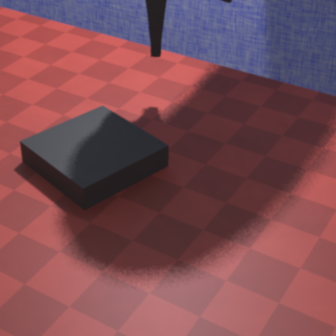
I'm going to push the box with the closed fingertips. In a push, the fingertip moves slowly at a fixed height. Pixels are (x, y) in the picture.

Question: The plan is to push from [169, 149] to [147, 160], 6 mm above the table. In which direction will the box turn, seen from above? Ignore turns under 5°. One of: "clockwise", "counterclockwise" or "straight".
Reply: clockwise
